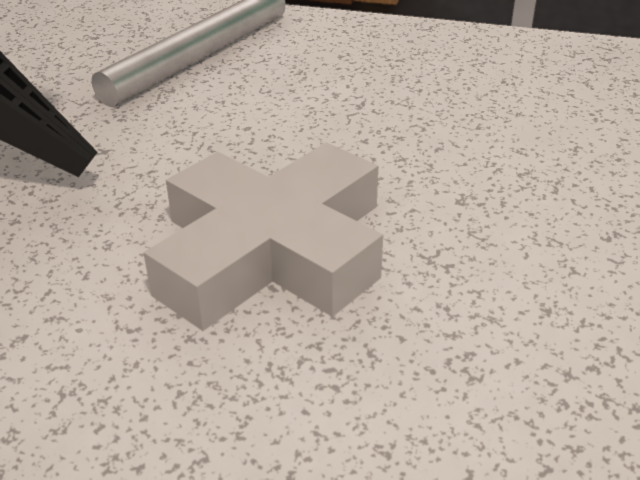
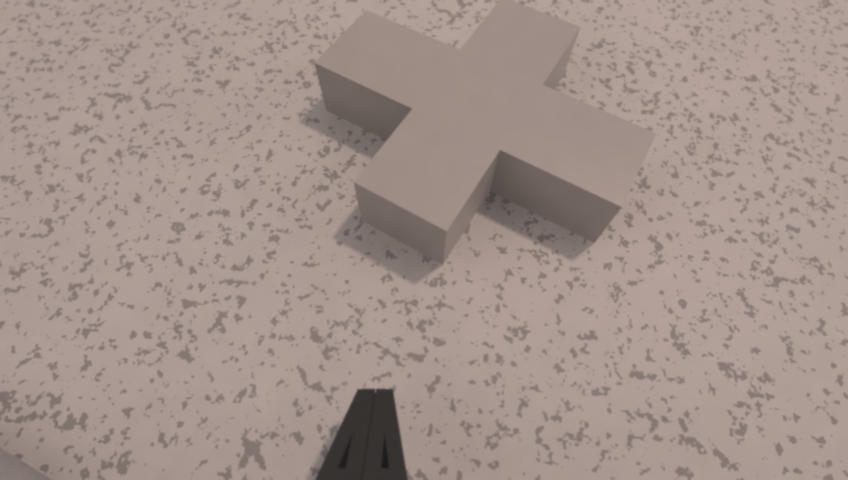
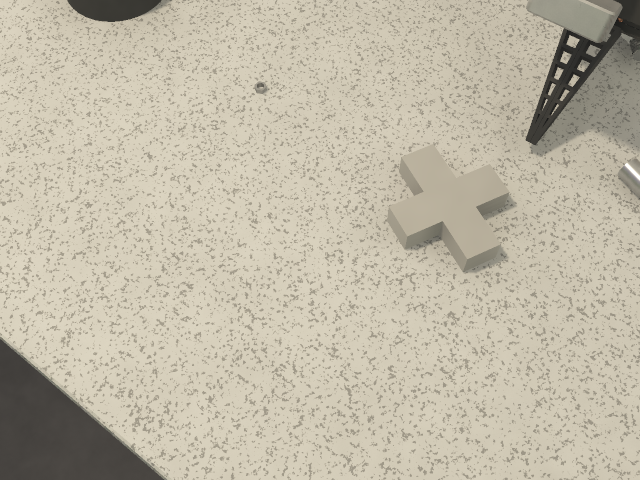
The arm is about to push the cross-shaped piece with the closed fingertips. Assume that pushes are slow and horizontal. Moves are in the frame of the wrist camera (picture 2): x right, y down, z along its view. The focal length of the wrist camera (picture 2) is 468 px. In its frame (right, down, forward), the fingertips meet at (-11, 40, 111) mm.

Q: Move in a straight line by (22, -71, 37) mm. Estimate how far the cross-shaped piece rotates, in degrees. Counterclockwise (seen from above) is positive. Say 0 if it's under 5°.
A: 0

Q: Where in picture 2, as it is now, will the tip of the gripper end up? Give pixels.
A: (457, 140)
